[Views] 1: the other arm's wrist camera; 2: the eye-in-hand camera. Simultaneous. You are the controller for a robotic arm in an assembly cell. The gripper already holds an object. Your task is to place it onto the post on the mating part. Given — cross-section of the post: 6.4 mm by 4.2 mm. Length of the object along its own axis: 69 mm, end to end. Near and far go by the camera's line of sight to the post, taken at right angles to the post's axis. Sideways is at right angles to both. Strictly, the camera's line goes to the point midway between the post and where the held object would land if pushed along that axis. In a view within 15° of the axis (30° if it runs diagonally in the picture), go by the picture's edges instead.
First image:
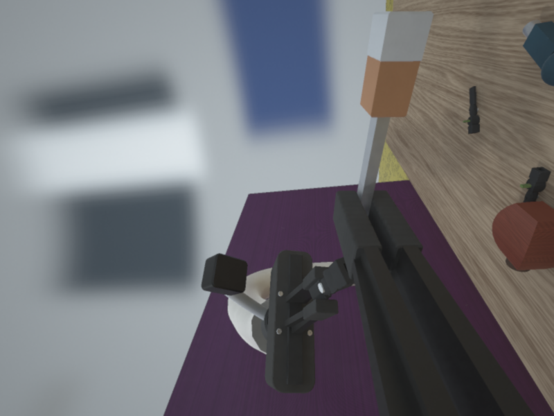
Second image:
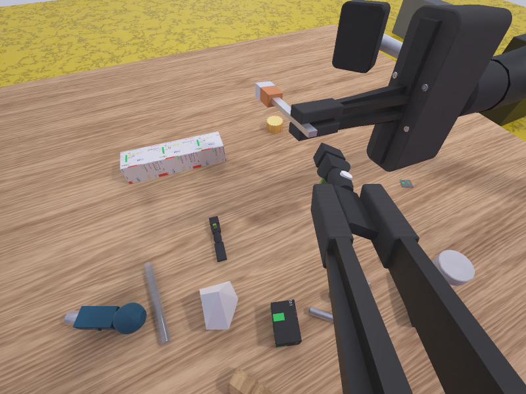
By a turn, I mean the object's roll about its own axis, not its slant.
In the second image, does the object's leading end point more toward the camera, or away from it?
away

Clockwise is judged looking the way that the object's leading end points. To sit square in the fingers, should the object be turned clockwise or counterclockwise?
counterclockwise

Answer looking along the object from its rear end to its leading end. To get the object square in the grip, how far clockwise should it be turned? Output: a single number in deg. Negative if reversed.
-23
